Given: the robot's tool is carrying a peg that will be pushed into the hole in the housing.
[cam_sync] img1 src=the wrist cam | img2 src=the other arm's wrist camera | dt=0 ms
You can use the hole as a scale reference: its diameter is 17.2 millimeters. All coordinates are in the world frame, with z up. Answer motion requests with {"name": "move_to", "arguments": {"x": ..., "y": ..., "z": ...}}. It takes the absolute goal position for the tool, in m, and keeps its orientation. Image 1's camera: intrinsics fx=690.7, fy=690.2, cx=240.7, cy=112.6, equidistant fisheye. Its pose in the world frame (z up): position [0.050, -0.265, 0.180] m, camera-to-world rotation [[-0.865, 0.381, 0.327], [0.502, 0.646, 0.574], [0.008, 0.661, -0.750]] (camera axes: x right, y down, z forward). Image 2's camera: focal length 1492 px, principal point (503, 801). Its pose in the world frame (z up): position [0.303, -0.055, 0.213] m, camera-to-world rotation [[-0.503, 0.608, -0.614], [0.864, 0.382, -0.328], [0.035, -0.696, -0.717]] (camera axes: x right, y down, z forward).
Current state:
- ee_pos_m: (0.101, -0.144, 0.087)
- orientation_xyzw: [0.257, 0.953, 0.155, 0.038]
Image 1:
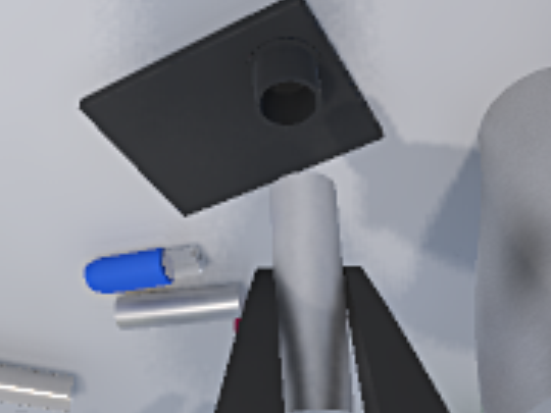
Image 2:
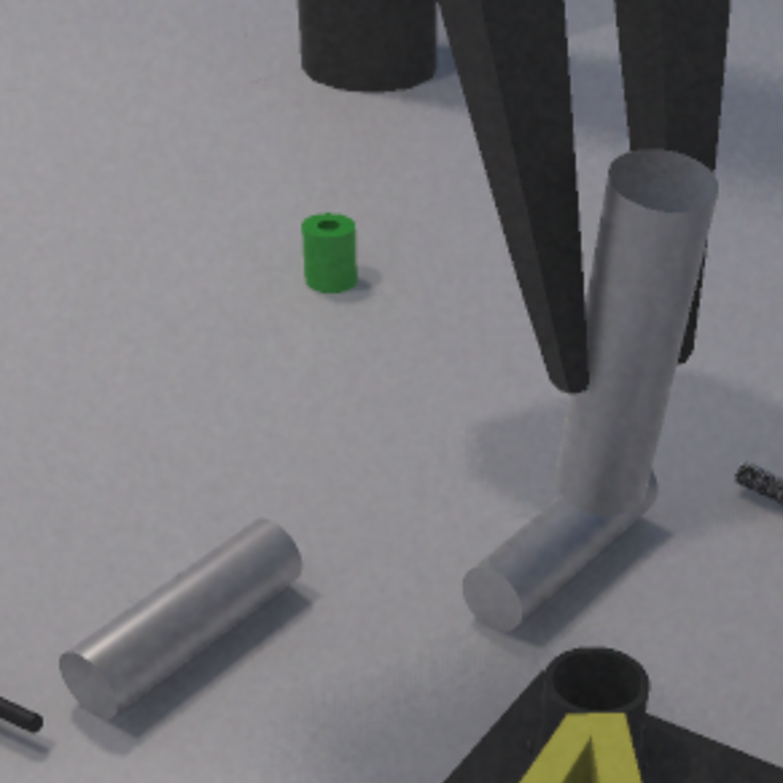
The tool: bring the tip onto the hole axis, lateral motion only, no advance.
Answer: {"name": "move_to", "arguments": {"x": 0.105, "y": -0.139, "z": 0.087}}
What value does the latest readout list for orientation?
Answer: [0.257, 0.953, 0.155, 0.038]
